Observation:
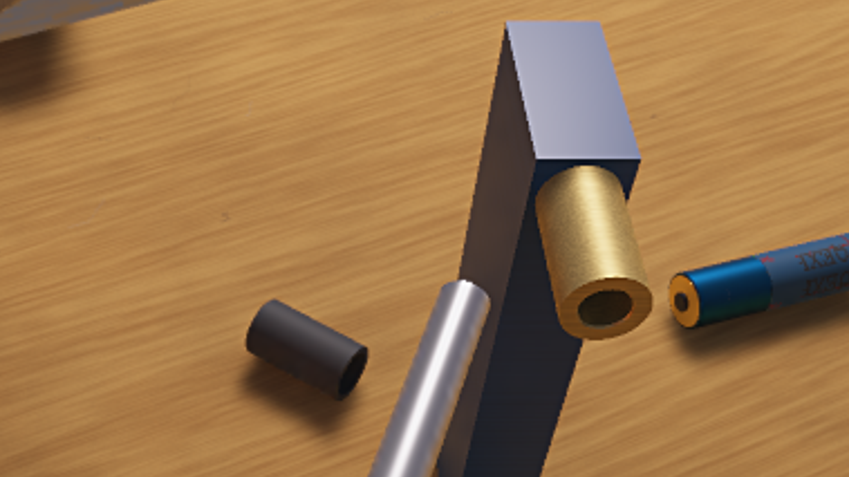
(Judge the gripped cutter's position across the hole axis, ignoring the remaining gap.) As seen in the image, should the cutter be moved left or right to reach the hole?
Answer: Right
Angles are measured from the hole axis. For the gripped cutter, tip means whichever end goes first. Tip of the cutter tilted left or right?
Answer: Right
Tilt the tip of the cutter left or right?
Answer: Left
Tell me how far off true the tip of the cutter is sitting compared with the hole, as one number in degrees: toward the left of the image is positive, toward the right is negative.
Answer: -20°
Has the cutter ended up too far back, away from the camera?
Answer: No
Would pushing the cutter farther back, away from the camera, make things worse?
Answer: No
